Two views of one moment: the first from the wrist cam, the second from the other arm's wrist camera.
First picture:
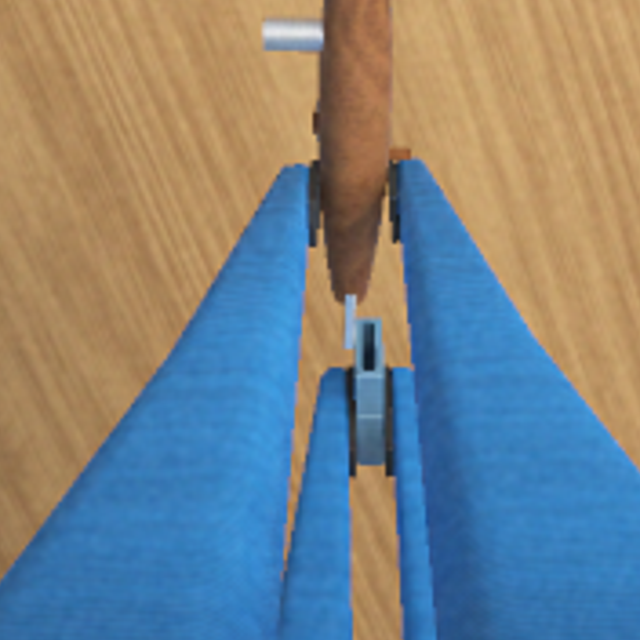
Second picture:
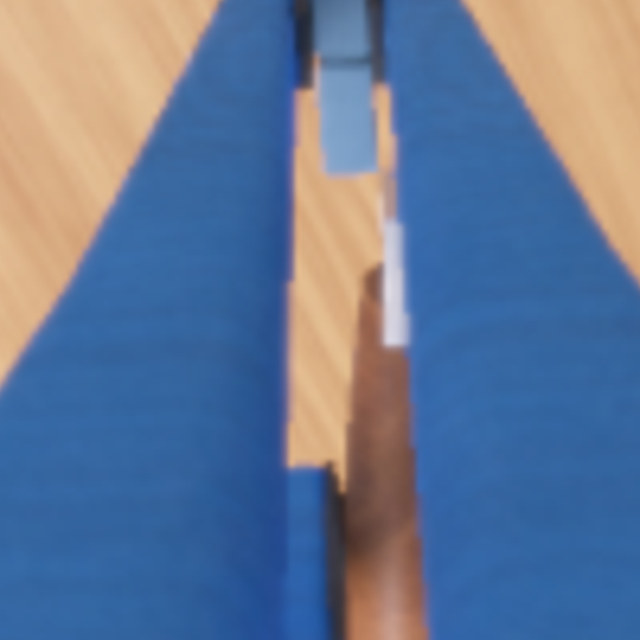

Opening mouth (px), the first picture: (368, 345)
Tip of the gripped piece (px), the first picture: (348, 328)
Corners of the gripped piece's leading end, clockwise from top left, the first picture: (343, 309), (353, 309), (353, 349), (343, 348)
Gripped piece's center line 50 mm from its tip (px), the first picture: (355, 68)
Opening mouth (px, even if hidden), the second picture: (351, 149)
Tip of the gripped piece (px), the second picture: (391, 194)
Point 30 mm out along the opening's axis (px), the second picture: (376, 488)
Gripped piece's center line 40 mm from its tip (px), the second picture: (404, 611)
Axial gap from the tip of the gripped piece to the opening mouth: 4 mm
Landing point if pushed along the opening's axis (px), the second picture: (388, 147)
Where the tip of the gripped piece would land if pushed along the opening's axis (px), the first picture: (348, 345)
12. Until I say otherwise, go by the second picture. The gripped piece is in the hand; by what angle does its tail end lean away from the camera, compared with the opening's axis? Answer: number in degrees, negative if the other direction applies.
+7
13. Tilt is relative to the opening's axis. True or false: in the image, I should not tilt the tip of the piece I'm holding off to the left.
False
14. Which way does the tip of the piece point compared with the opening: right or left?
Right
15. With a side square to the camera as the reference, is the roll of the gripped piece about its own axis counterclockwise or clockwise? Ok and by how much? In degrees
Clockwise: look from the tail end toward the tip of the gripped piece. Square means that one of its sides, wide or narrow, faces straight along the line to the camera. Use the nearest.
Unclear from this view: somewhere between 9° clockwise and 19° counterclockwise. A closer look or another angle would help.
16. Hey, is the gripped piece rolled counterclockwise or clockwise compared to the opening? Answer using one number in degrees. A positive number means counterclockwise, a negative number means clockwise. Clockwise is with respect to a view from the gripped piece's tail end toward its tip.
0
